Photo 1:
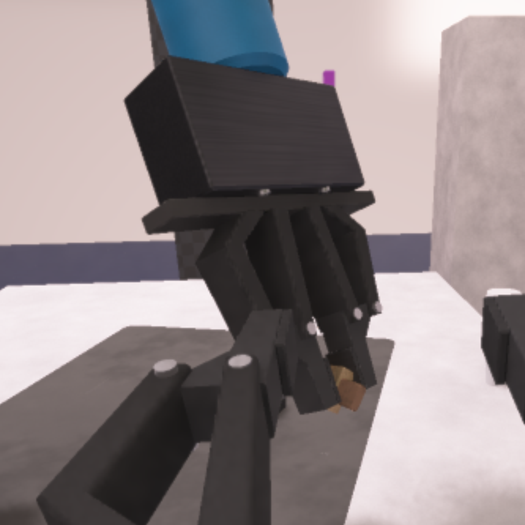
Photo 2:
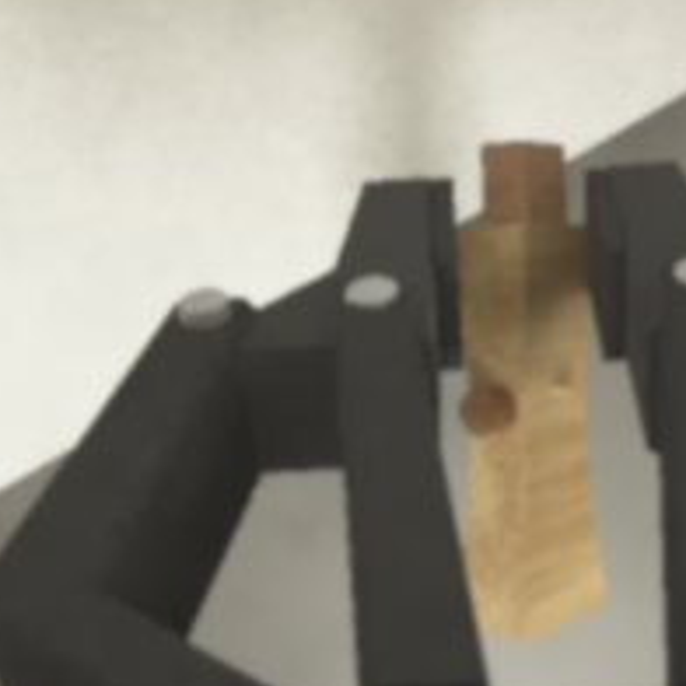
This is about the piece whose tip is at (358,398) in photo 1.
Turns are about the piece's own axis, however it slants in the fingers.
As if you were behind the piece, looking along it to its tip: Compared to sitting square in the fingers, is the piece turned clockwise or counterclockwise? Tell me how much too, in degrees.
Counterclockwise, 32 degrees
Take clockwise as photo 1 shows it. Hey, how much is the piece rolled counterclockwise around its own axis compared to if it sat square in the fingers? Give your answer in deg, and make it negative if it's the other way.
-32
